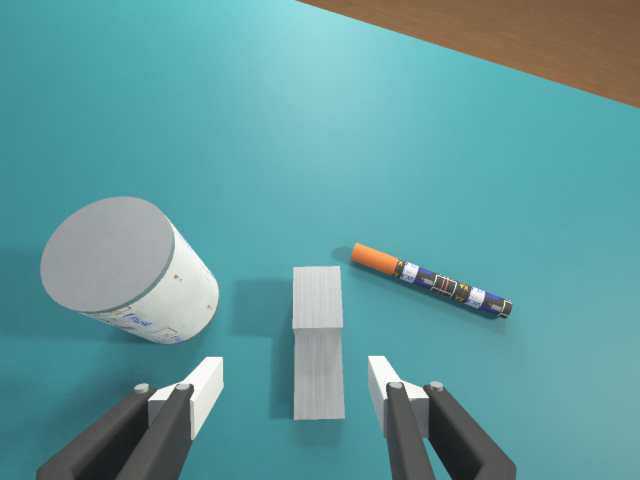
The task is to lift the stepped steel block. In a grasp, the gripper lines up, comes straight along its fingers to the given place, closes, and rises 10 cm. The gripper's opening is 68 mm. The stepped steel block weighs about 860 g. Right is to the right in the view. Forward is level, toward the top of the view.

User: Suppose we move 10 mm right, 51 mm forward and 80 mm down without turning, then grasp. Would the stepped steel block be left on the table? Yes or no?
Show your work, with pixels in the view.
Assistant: Open fingertips: [272, 309] and [362, 309]
Their height above the table: 41 mm
Way in: clear.
The fingers overlap it by 7 mm from their tips.
Width at the pads: 36 mm
Once gripped, the pads press on it head-on.
Weight: about 860 g
Center of mass: [317, 325]
The pads can hold that.
Answer: No

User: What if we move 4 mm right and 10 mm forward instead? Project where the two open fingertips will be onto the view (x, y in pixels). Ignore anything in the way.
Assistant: [233, 349] and [374, 348]

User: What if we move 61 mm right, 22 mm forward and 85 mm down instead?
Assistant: [340, 350] and [433, 349]
